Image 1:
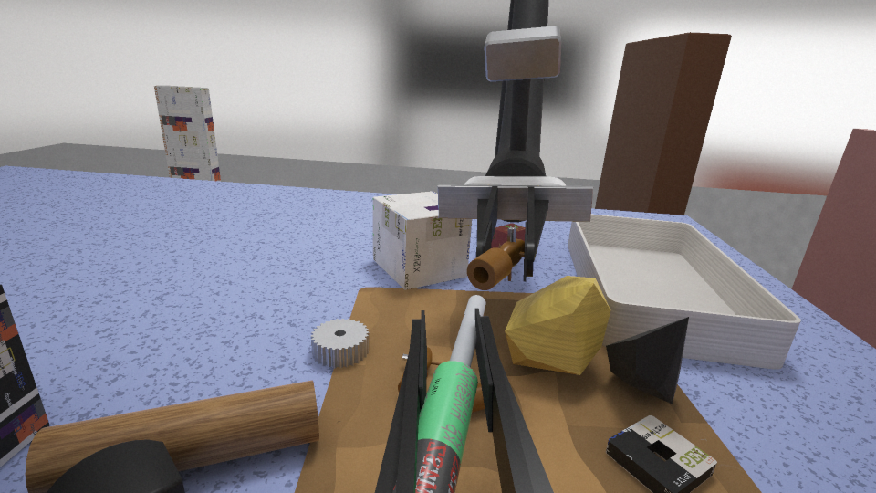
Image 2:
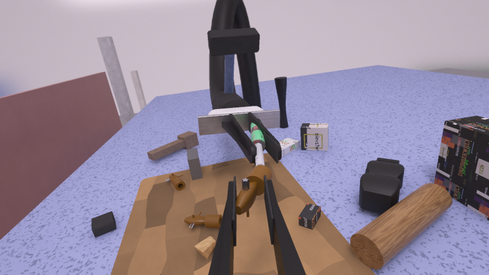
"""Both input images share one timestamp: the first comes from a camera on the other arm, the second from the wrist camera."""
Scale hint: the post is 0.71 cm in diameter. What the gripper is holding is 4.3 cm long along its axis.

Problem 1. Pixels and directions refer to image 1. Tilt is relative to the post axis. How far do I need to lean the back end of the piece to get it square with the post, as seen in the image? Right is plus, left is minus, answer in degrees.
-21°
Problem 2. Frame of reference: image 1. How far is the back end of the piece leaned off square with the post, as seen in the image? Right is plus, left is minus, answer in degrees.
21°
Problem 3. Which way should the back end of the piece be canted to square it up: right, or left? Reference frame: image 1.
It should be canted left.
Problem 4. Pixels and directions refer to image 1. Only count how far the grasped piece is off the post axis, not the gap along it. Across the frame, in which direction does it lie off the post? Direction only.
left
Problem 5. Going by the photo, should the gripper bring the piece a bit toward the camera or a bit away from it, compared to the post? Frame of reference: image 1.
A bit away from the camera, 3.4 mm.
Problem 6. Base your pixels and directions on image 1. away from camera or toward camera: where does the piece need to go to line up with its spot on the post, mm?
away from camera, 3.4 mm
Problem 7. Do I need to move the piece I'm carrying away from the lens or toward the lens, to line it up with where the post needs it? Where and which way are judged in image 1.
I need to move it away from the lens.
